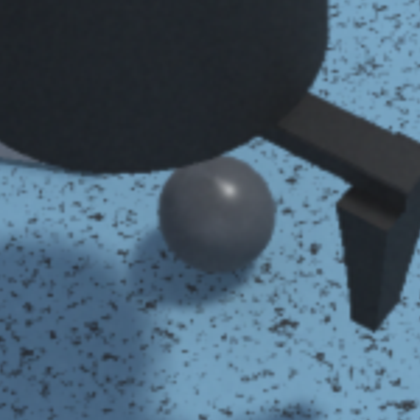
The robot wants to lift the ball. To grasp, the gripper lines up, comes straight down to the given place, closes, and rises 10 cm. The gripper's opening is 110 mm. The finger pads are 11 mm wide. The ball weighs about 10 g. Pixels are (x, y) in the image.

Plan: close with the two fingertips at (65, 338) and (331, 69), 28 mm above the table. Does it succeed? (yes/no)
no
